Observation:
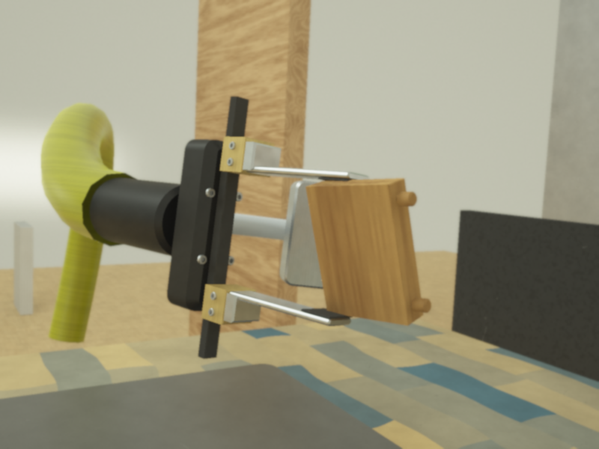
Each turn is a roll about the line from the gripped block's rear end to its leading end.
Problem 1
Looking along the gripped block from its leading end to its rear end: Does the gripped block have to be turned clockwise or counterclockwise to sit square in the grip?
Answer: clockwise
